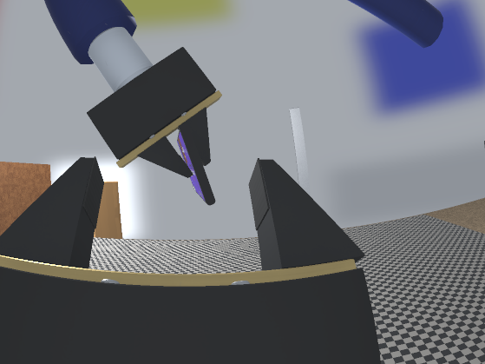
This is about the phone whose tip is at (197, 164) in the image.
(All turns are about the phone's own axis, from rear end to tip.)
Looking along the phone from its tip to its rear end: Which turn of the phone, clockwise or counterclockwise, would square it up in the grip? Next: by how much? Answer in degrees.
Counterclockwise, 16°
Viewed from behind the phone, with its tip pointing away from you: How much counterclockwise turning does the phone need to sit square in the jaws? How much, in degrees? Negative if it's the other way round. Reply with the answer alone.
-16
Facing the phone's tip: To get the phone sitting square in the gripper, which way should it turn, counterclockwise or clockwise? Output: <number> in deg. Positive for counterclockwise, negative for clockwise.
+16
